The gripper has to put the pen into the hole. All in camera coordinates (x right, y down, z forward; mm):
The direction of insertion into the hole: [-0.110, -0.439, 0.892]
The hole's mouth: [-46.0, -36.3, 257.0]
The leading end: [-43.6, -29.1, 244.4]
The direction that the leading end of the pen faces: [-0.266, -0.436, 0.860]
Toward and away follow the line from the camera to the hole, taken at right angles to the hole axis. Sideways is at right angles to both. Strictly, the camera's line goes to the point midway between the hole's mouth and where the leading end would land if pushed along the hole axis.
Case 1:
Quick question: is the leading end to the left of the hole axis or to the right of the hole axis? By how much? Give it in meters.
0.0010 m right
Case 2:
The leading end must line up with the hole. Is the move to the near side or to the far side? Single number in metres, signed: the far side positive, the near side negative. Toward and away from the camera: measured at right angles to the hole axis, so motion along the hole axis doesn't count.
-0.0008
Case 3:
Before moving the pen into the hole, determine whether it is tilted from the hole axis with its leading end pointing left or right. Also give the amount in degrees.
9° left
